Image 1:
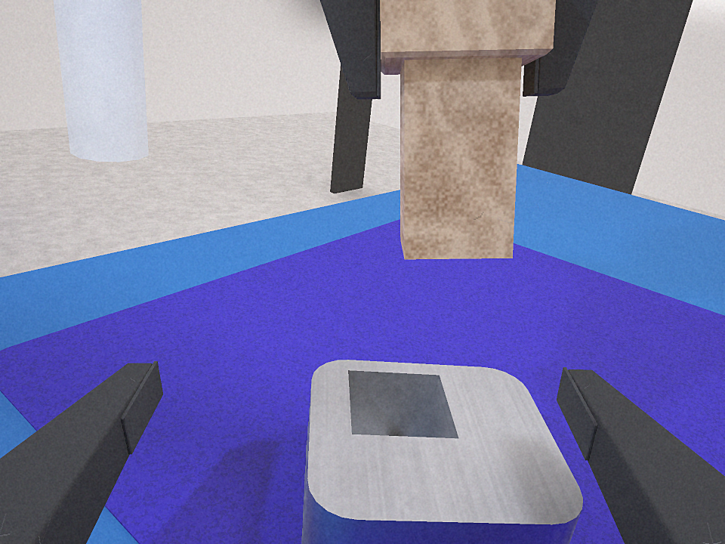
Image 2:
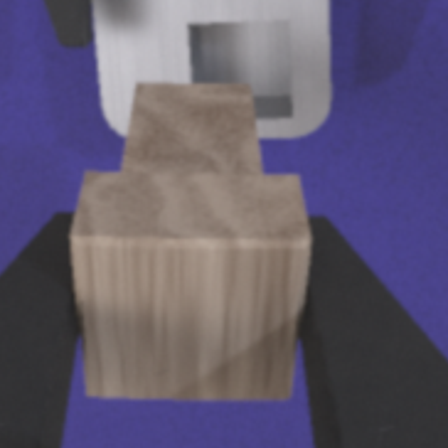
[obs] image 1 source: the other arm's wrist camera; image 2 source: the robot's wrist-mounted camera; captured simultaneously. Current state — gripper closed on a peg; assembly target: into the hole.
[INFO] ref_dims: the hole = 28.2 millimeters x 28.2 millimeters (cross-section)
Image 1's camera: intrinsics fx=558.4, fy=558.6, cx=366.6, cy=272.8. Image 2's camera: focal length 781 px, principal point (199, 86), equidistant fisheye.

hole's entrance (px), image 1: (399, 402)
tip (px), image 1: (451, 248)
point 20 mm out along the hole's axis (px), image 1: (409, 341)
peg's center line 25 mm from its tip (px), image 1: (453, 147)
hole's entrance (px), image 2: (240, 71)
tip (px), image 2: (192, 133)
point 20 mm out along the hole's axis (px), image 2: (234, 89)
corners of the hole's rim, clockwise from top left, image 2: (187, 23), (289, 19), (292, 118), (193, 121)
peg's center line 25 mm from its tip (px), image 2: (191, 195)
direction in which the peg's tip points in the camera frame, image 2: [0.00, -0.43, 0.90]
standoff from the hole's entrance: 46.5 mm
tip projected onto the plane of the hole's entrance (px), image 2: (214, 82)
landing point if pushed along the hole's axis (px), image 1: (424, 396)

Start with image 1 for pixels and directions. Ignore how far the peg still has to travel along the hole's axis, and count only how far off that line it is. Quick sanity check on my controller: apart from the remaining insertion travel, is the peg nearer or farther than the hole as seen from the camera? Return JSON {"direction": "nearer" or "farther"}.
{"direction": "farther"}

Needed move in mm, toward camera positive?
4.7 mm

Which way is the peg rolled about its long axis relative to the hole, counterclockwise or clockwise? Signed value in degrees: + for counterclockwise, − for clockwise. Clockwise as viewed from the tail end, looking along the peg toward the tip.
-5.4

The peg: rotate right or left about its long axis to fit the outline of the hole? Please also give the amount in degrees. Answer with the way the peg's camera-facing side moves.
right, 5.4 degrees

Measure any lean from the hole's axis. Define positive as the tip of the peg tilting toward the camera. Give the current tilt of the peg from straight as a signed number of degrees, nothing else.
9.7

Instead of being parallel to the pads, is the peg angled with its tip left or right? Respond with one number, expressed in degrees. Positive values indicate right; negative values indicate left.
0.0

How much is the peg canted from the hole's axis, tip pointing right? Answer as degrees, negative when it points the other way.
+8.9
